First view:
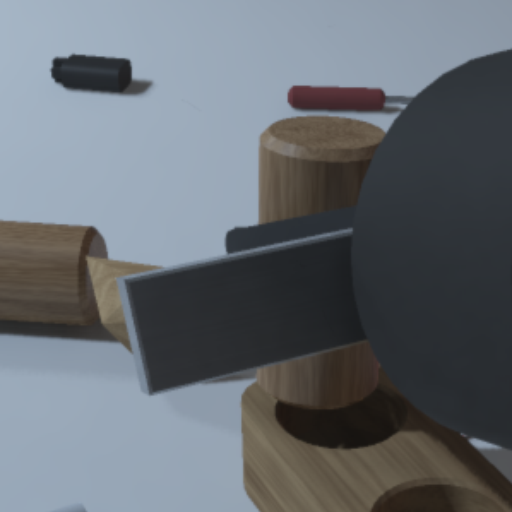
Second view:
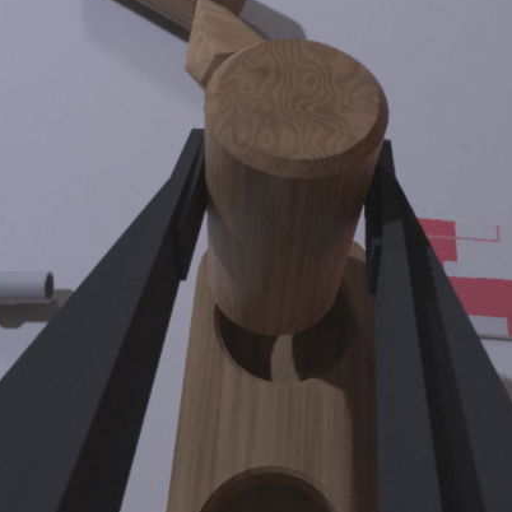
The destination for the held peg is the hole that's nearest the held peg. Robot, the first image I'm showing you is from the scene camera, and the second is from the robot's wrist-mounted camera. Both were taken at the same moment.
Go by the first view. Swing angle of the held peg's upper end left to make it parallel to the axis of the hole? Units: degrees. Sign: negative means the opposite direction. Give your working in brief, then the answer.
Leading end at (316, 384)
50 mm back along its center line: (325, 184)
If it were straight, that would be at (319, 192)
The difference has a component of 5.7 px right
At about 4.5 px/mm, that's 5.7 / 4.5 = 1.3 mm
Its upper end leans asin(1.3 / 50) = 1° that way, so its leading end points left
Answer: 1
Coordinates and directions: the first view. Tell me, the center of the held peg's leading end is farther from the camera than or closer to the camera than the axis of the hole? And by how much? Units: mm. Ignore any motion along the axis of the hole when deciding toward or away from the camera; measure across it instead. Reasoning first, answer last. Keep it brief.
The first view: leading end at (316, 384), hole at (341, 410)
The second view: leading end at (273, 277), hole at (284, 315)
Let g be the gap along the axis, d the offset away from the first view's camera, and s the offset to the right in the first view
s ≈ -6.1 mm
In the first view it looks 6.2 mm out along the axis: 0.83 g + 0.55 d + 0.01 s = 6.2
In the second view it looks 8.4 mm out along the axis: 0.35 g + 0.81 d - 0.46 s = 8.4
Solving: g = 4.2 mm, d = 5.1 mm
Answer: 5.1 mm farther
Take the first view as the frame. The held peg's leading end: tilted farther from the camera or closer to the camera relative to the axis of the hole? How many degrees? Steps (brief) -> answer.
If it were straight, the held peg would be seen about 58° from end-on
It's seen about 63° from end-on
Its upper end leans 63 - 58 = 5° farther from the camera, so its leading end points closer to the camera
Answer: 5° closer
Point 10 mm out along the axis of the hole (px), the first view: (342, 375)
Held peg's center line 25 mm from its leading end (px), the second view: (281, 219)
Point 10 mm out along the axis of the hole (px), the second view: (285, 298)
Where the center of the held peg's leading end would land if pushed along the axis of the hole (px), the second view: (273, 285)
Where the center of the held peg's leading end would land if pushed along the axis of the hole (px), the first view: (316, 399)
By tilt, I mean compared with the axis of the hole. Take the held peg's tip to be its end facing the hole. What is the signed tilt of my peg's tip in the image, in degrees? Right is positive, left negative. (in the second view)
-4°
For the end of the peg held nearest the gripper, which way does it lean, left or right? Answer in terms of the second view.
right
